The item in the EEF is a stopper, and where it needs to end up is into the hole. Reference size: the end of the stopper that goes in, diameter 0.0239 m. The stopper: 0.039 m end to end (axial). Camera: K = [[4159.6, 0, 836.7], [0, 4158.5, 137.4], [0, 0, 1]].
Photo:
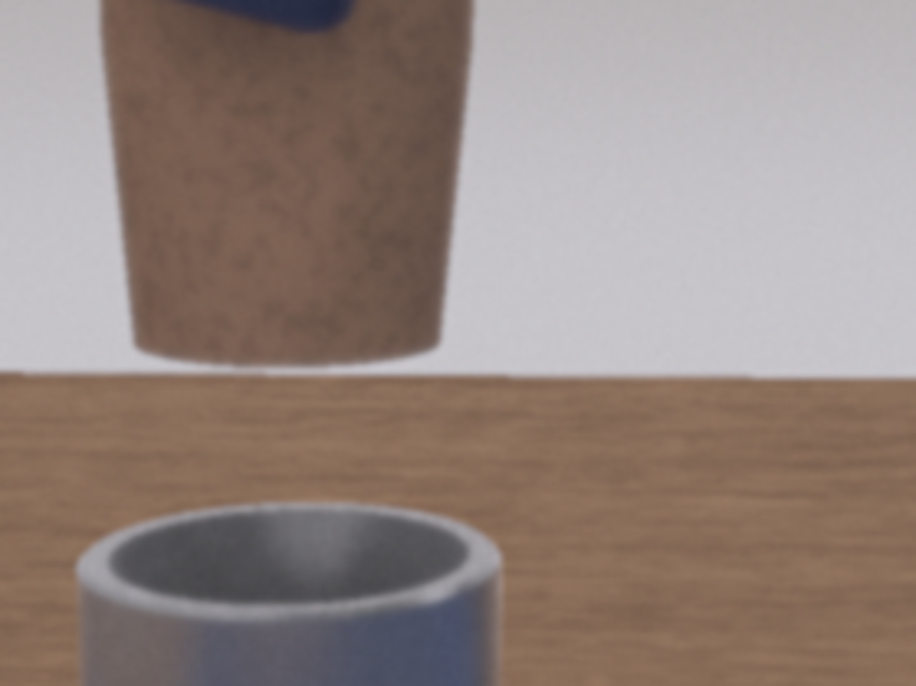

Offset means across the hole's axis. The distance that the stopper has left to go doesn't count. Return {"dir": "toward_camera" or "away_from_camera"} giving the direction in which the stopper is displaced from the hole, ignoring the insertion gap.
{"dir": "toward_camera"}
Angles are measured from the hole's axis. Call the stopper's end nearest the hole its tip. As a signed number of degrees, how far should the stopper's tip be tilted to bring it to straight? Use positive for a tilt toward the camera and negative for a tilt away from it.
-3°
